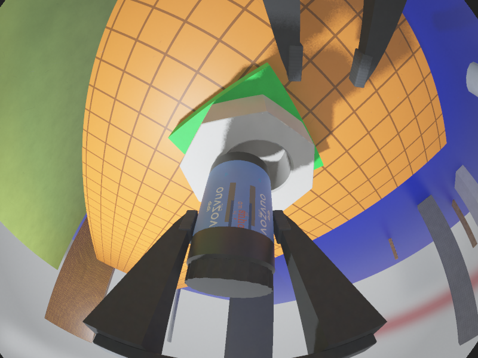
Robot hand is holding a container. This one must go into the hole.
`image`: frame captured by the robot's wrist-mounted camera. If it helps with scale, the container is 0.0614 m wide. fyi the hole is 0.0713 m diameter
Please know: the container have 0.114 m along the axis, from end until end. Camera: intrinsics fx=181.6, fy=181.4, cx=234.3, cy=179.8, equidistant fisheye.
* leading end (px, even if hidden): (239, 175)
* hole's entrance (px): (257, 170)
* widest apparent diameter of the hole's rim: 68 px
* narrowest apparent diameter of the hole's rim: 53 px
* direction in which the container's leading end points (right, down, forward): [0.08, -0.68, 0.73]
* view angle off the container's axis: 41.5°

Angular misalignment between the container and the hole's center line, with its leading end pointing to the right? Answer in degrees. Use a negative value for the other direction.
0.6
